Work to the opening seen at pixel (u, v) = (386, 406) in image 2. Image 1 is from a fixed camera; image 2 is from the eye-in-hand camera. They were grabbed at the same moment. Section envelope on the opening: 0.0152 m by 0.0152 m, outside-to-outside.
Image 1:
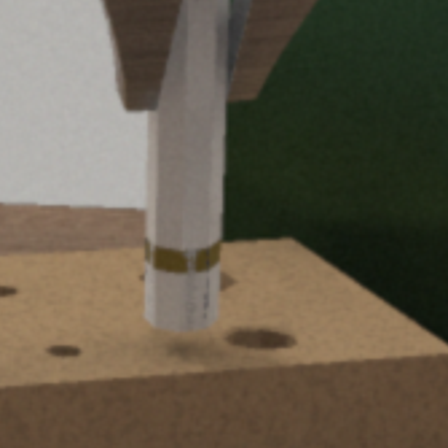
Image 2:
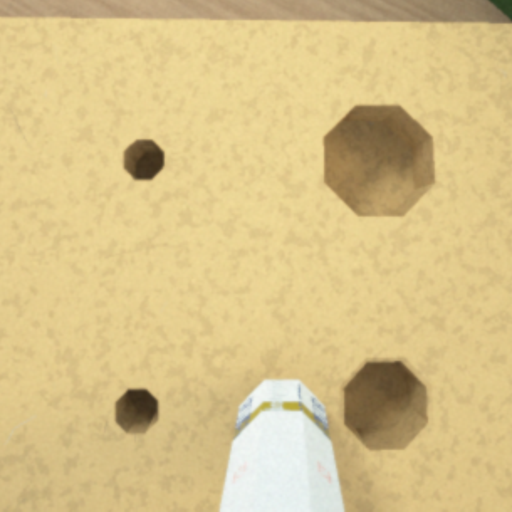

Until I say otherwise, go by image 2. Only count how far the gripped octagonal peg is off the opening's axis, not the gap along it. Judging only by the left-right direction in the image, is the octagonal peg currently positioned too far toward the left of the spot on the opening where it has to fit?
Yes
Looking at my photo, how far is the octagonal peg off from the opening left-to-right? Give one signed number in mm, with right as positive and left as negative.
-19.2 mm
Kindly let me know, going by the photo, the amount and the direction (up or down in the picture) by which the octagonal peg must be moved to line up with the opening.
Up, 1.5 mm
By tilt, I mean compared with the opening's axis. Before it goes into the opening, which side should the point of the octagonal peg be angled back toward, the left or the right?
It should be angled back toward the left.
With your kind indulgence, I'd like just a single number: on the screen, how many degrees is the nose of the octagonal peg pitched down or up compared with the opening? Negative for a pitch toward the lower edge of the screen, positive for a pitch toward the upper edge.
+5°
